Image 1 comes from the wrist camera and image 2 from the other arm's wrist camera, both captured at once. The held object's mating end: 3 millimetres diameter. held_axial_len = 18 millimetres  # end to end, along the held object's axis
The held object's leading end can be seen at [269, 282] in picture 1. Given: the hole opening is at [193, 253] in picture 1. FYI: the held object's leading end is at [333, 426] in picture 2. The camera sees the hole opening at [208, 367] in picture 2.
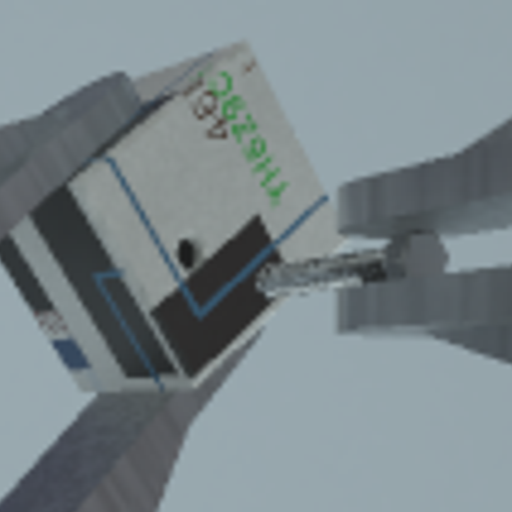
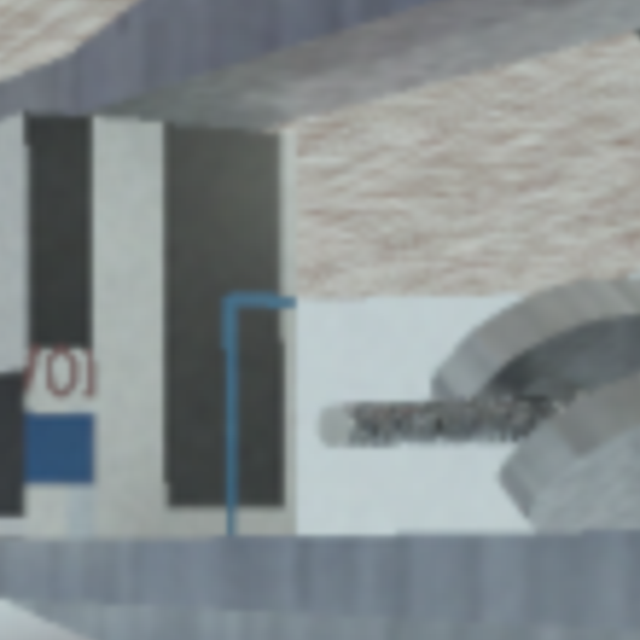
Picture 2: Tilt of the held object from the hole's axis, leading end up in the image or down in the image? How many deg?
3.1 degrees down

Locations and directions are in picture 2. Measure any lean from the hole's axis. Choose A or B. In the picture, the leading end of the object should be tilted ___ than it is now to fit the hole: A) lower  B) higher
B

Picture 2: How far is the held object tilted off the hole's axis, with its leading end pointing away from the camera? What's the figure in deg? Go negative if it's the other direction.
2.2

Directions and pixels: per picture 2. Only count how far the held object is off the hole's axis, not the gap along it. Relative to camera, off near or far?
Near

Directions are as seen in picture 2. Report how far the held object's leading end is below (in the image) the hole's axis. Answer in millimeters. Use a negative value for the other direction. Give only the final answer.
3.5

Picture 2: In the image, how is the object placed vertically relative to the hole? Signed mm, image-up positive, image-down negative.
-3.5 mm
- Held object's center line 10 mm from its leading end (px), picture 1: [350, 270]
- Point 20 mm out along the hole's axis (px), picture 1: [356, 228]
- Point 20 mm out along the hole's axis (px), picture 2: [461, 376]
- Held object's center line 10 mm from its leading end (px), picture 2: [464, 421]
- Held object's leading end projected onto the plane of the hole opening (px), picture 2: [220, 423]
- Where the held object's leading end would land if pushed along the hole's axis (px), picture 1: [204, 289]
